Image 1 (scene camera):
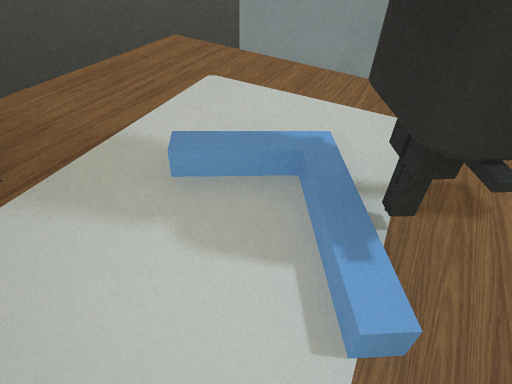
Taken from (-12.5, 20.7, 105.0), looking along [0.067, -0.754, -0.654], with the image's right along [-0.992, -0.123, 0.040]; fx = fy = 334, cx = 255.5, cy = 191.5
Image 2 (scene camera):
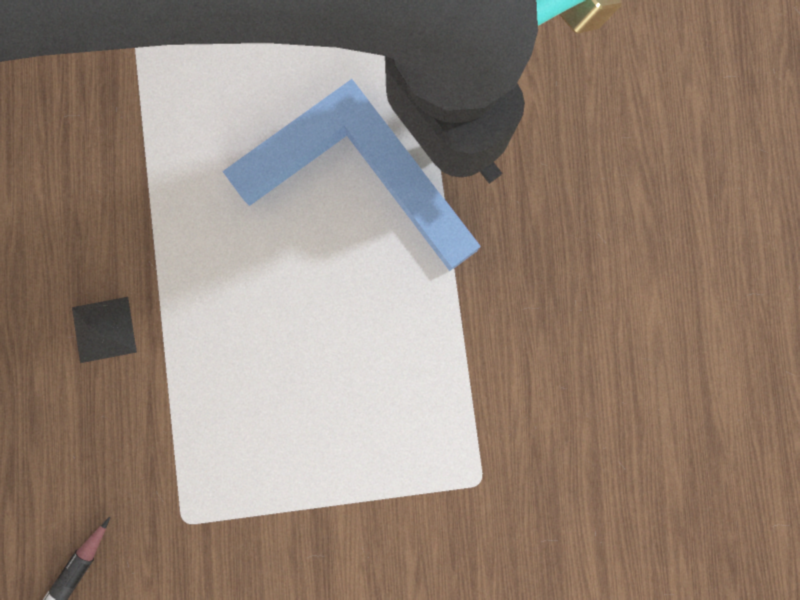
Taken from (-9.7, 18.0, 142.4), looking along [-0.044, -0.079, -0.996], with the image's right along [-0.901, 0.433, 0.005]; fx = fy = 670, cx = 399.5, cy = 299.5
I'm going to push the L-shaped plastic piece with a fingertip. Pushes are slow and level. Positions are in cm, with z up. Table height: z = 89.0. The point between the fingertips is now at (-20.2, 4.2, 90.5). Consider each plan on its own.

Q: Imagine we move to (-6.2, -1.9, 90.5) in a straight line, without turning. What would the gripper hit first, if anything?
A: The L-shaped plastic piece

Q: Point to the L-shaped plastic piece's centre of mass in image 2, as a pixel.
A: (358, 167)

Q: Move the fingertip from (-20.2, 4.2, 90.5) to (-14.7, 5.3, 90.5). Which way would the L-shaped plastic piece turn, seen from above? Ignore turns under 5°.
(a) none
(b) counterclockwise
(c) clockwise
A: c

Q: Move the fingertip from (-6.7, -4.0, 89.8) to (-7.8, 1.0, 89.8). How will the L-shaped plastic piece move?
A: It slides, and turns counterclockwise by about 15° (seen from above).

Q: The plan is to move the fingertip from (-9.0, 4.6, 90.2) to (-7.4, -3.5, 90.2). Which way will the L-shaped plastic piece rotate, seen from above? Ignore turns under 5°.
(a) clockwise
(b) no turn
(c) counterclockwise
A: a

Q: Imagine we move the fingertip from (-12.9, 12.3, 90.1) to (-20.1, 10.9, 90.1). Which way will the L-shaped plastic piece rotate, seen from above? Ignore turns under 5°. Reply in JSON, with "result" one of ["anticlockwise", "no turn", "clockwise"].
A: {"result": "anticlockwise"}

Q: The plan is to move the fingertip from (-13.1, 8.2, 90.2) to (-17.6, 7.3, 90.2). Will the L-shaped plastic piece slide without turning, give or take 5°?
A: No

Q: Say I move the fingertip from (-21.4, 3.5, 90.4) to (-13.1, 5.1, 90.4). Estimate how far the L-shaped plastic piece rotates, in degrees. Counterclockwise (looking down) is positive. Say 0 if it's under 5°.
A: -19

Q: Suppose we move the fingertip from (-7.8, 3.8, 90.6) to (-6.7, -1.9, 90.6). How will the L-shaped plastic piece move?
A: It slides, and turns clockwise by about 20° (seen from above).

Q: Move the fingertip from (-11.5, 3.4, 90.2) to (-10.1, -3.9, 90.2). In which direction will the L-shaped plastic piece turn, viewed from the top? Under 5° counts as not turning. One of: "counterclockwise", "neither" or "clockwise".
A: clockwise
